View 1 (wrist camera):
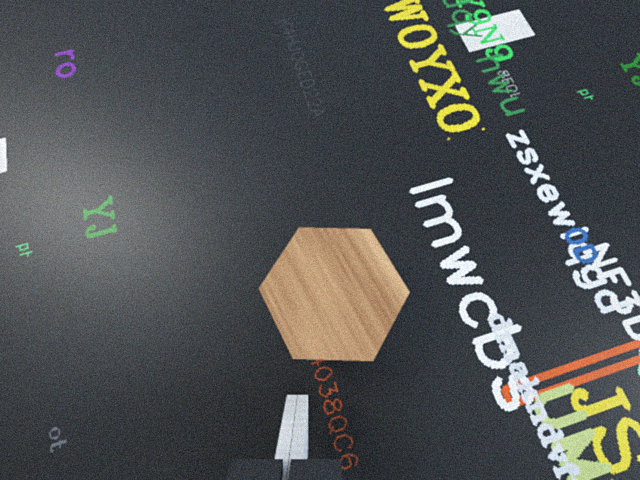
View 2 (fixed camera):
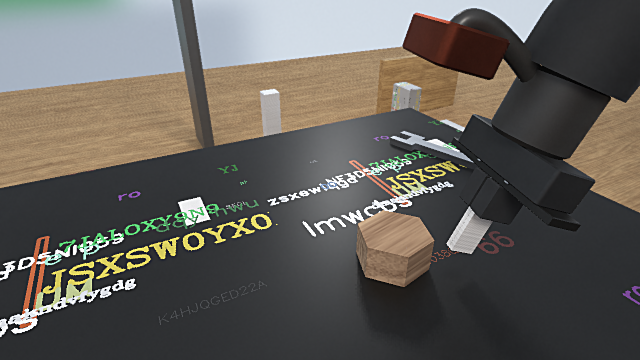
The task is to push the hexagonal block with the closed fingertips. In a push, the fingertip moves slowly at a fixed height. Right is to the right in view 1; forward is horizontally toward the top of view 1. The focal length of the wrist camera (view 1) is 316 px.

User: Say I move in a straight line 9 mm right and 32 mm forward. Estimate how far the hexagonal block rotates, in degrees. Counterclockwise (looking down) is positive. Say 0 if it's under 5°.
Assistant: 0

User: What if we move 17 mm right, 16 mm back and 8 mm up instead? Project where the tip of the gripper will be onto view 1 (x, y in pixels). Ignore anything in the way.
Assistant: [340, 470]

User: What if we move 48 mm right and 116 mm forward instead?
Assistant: [396, 162]

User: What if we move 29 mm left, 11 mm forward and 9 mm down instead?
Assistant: [234, 384]
